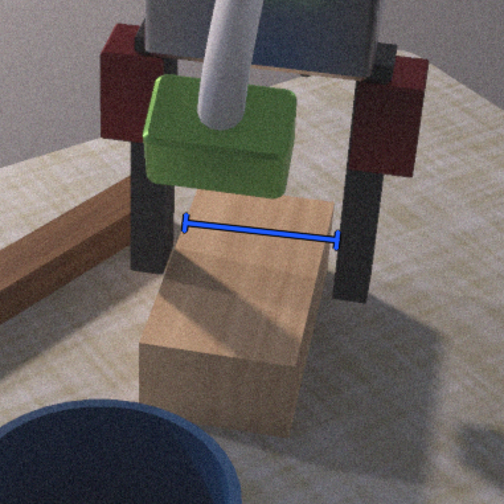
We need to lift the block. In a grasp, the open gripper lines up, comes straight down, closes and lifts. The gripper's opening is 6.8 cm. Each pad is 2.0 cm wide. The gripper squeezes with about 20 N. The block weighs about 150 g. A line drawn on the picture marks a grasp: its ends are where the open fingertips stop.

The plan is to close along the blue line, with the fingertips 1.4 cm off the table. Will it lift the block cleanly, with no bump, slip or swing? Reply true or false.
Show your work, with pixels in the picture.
Open fingertips: [185, 222] and [337, 240]
Way in: clear.
The fingers overlap it by 2.3 cm from their tips.
Width at the pads: 5.8 cm
Once gripped, the pads press on it head-on.
Weight: about 150 g
Center of mass: [241, 303], 5.5 cm horizontally from the middle of where it's gripped
The pads can hold that.
Answer: true
